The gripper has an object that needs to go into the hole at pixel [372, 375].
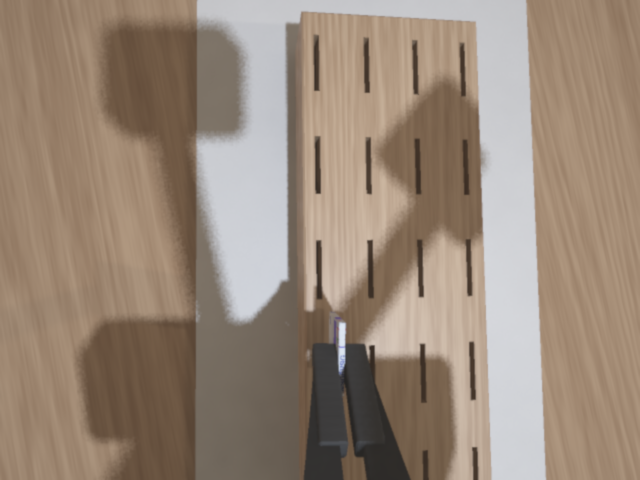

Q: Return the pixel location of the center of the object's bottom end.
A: (331, 341)
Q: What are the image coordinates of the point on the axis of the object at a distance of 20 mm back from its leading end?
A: (337, 352)
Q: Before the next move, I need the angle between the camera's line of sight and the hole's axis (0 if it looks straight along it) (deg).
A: 19
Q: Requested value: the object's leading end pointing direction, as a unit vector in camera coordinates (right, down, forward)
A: [-0.08, 0.05, 1.00]
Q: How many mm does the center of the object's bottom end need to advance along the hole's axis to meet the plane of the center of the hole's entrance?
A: 2.6 mm
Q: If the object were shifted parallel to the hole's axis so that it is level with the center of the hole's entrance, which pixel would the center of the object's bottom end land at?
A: (330, 340)
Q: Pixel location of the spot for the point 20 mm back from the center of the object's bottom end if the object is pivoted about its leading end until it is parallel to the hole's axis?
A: (339, 351)
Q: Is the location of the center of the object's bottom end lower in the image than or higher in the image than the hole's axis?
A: Higher
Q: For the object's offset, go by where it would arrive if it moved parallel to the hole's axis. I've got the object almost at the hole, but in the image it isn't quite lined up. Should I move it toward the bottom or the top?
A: bottom
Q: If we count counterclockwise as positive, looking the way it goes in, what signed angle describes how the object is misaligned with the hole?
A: -2°
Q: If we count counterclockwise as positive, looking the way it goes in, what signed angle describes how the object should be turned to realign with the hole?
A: 2°
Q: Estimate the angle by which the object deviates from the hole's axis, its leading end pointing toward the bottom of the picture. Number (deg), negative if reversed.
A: -1
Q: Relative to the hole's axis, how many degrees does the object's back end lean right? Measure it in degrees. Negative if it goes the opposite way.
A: -2
